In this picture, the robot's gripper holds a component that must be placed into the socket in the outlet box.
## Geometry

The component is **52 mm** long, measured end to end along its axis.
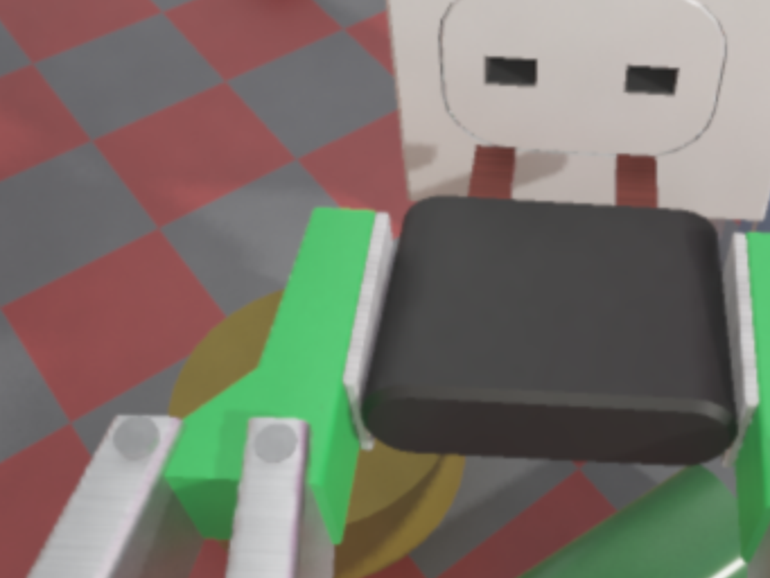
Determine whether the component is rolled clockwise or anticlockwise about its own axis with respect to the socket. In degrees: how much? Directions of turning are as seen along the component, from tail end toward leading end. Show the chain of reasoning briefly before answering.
Across its leading end, its midline runs from [476, 152] to [654, 163]
Matched to the socket, that would run from [476, 152] to [654, 163]
So it's rolled about 0°
Answer: 0°
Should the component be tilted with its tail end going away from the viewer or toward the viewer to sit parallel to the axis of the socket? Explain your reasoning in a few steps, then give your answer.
If it were straight, the component would be seen about 46° from end-on
It's seen about 39° from end-on
Its tail end leans 46 - 39 = 7° toward the viewer, so its leading end points away from the viewer
Answer: Away
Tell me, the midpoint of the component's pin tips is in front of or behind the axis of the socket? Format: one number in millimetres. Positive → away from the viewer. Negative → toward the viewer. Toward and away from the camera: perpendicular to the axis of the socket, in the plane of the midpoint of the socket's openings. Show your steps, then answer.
Leading end at [565, 158], socket at [581, 76]
Gap along the axis ≈ 8.3 mm
Pushed straight in, it lands at [568, 121]
Its miss has a component of 46.0 px away from the viewer
Scale that way ≈ 4.6 px/mm
Offset = 46.0 / 4.6 = 10.0 mm
Answer: 10.0
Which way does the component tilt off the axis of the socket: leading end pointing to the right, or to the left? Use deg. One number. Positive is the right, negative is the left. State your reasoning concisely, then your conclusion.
Leading end at [565, 158]
50 mm back along its center line: [550, 416]
If it were straight, that would be at [549, 442]
The difference has a component of 0.3 px to the right
At about 8.04 px/mm, that's 0.3 / 8.04 = 0.0 mm
Its tail end leans asin(0.0 / 50) = 0° that way
Answer: 0
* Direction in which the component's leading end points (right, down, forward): [0.01, -0.67, 0.75]
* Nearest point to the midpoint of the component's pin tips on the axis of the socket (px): [579, 112]
